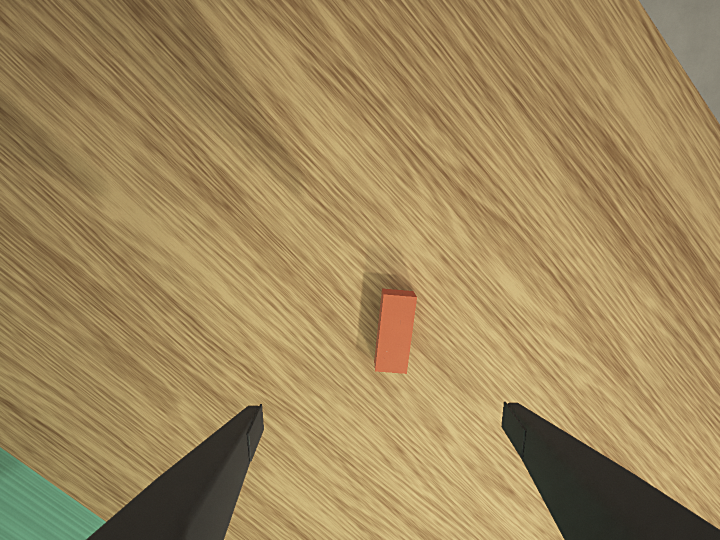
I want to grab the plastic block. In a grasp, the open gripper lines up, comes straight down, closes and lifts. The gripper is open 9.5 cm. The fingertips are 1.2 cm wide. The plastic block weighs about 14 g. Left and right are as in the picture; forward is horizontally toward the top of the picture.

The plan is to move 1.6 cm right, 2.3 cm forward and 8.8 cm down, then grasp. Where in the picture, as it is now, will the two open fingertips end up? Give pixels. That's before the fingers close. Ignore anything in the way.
[324, 294] and [472, 293]

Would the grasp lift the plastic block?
Yes

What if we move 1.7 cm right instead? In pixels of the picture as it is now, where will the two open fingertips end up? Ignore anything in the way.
[305, 416] and [544, 413]

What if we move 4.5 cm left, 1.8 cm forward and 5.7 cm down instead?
[207, 320] and [379, 318]

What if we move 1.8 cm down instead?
[274, 390] and [484, 388]

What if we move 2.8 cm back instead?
[268, 476] and [496, 473]
